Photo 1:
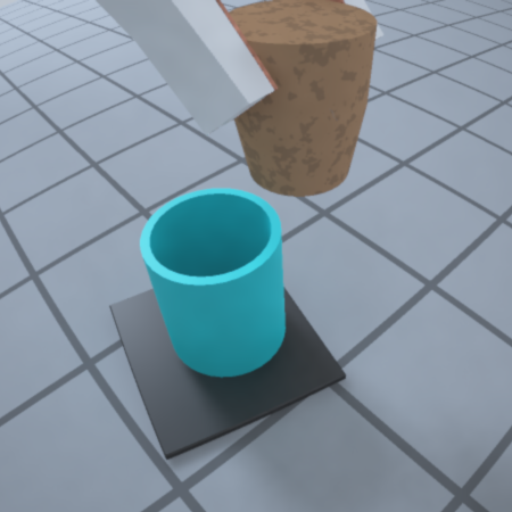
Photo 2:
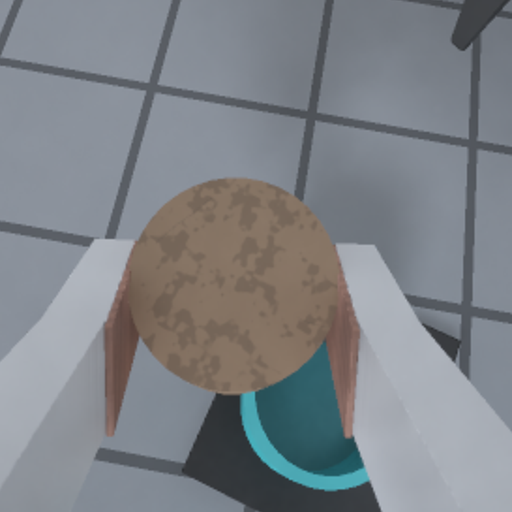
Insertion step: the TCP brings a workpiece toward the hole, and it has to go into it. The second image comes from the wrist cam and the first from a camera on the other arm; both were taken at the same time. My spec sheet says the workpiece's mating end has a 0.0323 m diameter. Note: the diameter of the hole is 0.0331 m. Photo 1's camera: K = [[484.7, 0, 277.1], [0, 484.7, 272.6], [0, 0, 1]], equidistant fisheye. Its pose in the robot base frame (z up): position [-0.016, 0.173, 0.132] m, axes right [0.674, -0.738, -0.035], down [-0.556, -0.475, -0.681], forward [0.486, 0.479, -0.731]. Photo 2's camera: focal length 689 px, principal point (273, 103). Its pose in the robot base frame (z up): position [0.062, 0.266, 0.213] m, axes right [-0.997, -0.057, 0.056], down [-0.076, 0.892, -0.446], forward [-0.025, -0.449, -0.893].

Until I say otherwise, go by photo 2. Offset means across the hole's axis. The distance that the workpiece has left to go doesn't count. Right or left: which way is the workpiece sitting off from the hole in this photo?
left
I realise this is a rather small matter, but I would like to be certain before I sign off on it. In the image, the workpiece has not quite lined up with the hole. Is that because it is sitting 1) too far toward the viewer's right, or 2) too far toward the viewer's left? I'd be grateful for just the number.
2
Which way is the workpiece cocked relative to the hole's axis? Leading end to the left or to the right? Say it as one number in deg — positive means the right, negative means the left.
0
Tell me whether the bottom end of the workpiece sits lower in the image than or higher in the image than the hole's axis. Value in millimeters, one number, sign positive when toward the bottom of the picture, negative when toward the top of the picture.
-13
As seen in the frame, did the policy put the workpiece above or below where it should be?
Above
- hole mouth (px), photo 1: (209, 231)
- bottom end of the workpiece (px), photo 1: (299, 166)
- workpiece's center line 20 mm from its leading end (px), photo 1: (298, 97)
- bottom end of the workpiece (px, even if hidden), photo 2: (233, 318)
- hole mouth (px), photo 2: (328, 392)
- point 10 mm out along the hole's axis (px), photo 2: (334, 389)
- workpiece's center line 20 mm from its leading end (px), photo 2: (234, 300)
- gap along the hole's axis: 14 mm
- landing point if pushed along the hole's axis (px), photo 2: (233, 329)
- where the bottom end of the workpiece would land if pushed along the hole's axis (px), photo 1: (299, 208)
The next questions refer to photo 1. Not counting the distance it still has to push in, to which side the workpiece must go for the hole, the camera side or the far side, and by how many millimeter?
To the camera side, 6 mm.
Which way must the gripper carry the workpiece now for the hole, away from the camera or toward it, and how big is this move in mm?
Toward the camera, 6 mm.
